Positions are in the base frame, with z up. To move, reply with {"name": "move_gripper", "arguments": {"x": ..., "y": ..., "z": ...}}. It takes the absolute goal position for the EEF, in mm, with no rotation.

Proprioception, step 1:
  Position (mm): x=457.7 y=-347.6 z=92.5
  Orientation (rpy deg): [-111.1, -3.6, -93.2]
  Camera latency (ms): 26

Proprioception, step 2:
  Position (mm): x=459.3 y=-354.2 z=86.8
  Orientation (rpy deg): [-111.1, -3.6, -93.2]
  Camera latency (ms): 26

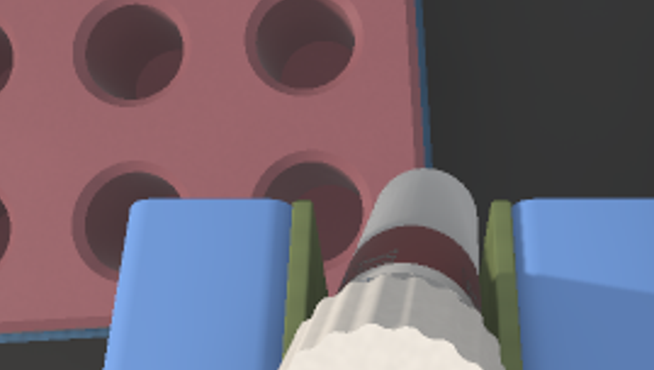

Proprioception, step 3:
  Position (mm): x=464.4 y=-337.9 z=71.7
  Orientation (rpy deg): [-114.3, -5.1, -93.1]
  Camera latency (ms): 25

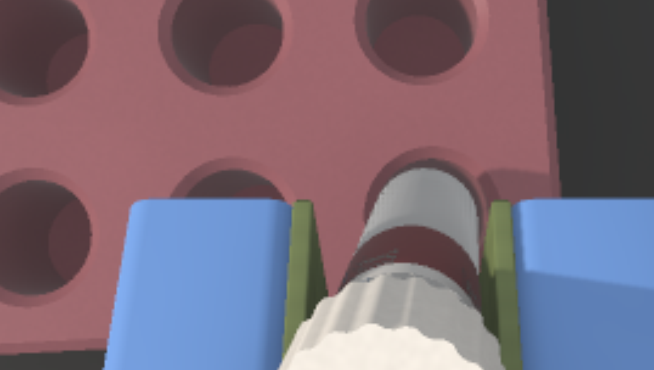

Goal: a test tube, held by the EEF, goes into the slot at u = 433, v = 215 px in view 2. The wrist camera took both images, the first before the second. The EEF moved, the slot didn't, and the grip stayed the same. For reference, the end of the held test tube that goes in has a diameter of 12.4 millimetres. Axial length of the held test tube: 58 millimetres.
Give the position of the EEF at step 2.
x=459.3 y=-354.2 z=86.8
